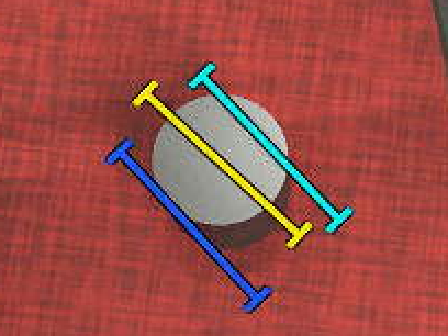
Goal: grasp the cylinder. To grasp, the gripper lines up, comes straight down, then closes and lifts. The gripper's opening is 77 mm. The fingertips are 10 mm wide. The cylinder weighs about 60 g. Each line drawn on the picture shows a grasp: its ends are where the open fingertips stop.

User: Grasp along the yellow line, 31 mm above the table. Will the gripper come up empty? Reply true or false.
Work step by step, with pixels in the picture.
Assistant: Open fingertips: (145, 93) and (299, 235)
Way in: clear.
The fingers overlap it by 5 mm from their tips.
Width at the pads: 47 mm
Once gripped, the pads press on it head-on.
Weight: about 60 g
Center of mass: (224, 174), 0 mm horizontally from the middle of where it's gripped
The pads can hold that.
Answer: false
